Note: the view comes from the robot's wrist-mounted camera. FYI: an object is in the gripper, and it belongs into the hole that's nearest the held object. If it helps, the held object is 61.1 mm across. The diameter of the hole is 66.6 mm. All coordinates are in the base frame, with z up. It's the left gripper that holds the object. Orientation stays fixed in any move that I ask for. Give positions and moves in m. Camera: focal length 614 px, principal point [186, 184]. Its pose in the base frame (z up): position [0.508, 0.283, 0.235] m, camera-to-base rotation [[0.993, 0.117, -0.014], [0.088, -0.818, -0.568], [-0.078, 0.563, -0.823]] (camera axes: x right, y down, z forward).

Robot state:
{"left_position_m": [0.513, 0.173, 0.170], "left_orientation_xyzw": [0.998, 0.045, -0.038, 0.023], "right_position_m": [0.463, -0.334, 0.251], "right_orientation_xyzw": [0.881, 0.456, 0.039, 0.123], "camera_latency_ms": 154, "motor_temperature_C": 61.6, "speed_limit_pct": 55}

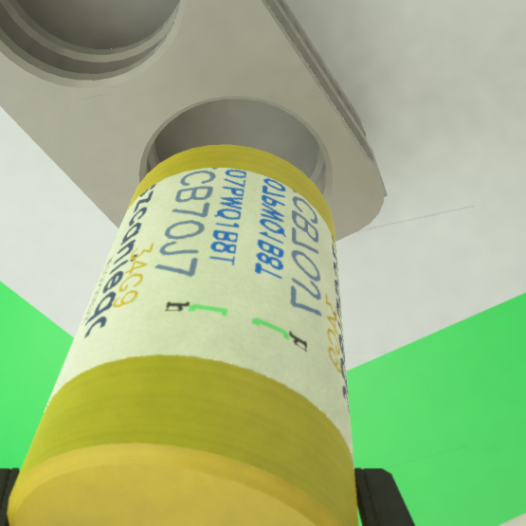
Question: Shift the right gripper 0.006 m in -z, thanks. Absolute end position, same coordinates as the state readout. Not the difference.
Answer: [0.463, -0.334, 0.245]
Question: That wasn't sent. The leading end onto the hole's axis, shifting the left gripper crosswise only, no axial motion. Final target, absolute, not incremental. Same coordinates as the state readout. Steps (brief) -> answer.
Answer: Now at [0.513, 0.173, 0.170]
Move by [0.003, -0.012, 0.000]
x: 0.513 + 0.003 = 0.516
y: 0.173 - 0.012 = 0.161
z: 0.170 + 0.000 = 0.170
Answer: [0.516, 0.161, 0.170]
